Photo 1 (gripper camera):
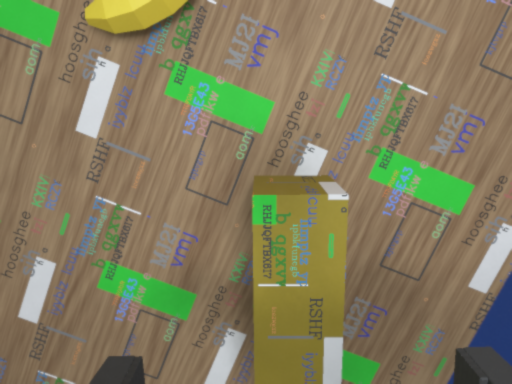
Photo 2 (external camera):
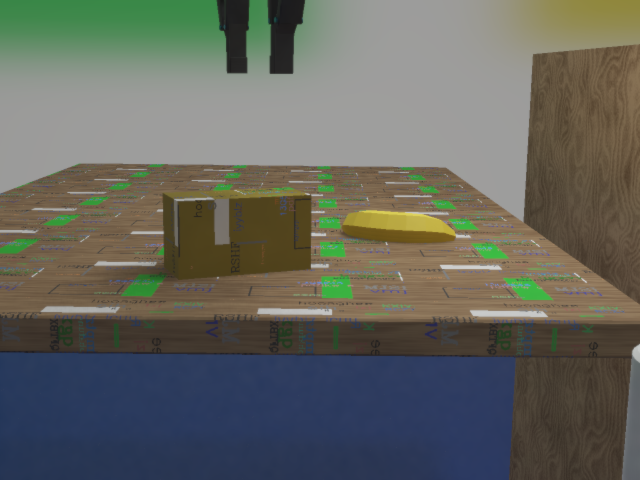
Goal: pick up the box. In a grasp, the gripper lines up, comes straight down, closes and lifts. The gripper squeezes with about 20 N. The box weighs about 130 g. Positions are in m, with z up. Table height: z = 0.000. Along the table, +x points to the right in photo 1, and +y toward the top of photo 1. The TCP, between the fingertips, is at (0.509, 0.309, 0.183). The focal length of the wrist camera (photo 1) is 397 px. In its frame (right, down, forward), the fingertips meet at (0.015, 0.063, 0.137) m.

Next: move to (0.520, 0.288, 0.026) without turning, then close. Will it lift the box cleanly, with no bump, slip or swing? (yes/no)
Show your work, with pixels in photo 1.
Open fingertips: (222, 264) and (365, 260)
Their height above the table: 0.026 m
Way in: clear.
The fingers overlap it by 0.045 m from their tips.
Width at the pads: 0.057 m
Once gripped, the pads press on it head-on.
Weight: about 130 g
Center of mass: (294, 271), 0.003 m horizontally from the middle of where it's gripped
The pads can hold that.
Answer: yes

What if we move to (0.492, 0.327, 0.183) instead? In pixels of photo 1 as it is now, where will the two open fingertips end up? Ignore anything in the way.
(94, 332) and (409, 324)

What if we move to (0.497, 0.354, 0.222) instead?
(34, 319) and (501, 306)

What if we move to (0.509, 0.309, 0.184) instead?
(144, 380) and (454, 373)

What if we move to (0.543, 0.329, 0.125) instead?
(249, 263) and (471, 256)

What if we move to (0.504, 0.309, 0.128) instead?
(169, 302) and (389, 296)

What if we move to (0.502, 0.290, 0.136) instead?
(163, 347) and (388, 341)
